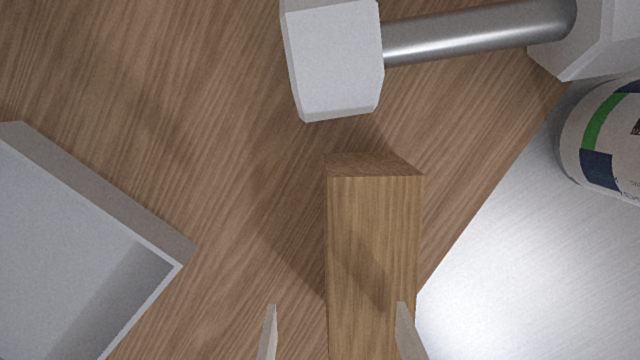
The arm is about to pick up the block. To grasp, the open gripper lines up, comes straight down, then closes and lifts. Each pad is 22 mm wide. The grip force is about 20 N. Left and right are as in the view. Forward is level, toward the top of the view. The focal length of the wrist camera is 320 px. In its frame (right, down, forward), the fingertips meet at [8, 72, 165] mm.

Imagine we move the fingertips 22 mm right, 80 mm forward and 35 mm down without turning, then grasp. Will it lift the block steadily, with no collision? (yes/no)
yes

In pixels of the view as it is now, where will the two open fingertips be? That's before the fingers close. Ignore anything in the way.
[317, 155] and [427, 153]

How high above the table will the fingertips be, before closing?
38 mm

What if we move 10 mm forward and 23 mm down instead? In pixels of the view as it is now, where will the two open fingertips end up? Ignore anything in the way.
[280, 279] and [386, 277]

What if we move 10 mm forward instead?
[276, 304] and [396, 301]

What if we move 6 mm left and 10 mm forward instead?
[264, 304] and [385, 302]

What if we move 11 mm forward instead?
[276, 303] and [396, 301]

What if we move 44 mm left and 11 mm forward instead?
[188, 305] and [309, 302]

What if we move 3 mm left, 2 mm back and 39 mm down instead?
[279, 281] and [376, 280]

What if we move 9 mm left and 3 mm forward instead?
[258, 316] and [378, 314]

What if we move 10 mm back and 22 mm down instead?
[281, 310] and [385, 308]
